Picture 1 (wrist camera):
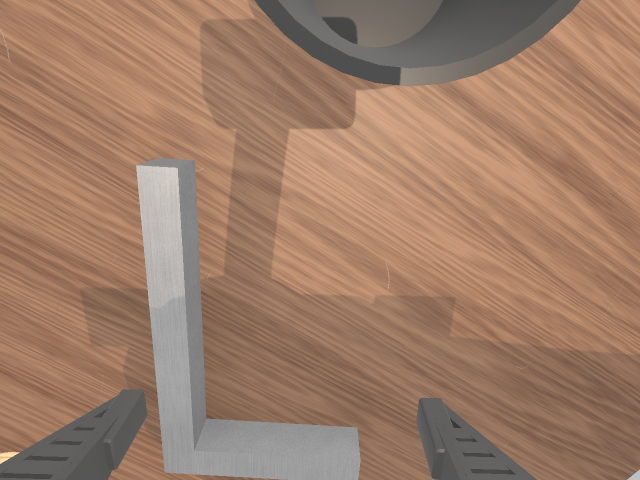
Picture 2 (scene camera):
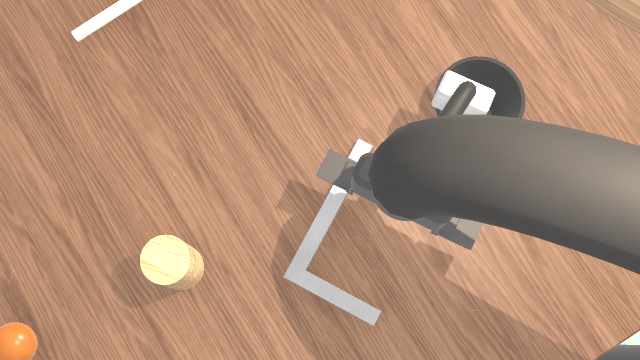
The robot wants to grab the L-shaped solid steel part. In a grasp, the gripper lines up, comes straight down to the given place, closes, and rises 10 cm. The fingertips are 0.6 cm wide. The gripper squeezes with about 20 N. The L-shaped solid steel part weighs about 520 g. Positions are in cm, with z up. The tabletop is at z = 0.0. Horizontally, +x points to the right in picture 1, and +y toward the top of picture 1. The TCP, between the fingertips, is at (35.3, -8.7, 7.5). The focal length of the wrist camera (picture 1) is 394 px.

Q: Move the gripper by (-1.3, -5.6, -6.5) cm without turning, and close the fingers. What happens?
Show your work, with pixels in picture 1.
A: Open fingertips: (195, 398) and (350, 403)
Their height above the table: 1.0 cm
Way in: a finger hits the L-shaped solid steel part at (185, 406).
Answer: A finger hits the L-shaped solid steel part on the way in.

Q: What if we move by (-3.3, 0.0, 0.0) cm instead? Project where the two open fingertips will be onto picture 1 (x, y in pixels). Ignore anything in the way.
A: (27, 401) and (296, 408)

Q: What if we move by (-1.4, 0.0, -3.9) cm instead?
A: (154, 326) and (355, 331)

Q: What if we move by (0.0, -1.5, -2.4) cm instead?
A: (183, 387) and (398, 394)

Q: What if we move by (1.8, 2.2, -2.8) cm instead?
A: (228, 284) and (458, 290)

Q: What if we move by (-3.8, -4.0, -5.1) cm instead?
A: (124, 392) and (296, 397)

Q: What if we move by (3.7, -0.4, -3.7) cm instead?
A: (292, 340) and (496, 345)
